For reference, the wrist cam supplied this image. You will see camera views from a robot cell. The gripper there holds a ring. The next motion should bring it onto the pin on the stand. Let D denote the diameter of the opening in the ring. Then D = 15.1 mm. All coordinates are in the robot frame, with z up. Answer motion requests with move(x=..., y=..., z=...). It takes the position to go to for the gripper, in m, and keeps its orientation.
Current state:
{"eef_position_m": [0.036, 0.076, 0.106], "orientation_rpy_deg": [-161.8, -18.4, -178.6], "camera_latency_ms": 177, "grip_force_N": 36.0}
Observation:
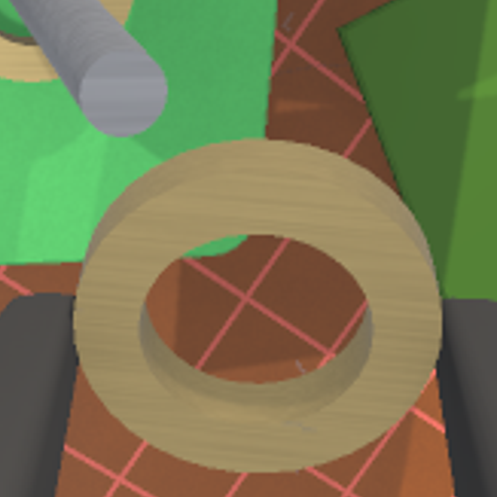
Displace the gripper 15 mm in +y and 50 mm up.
move(x=0.036, y=0.091, z=0.156)
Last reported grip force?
36.0 N
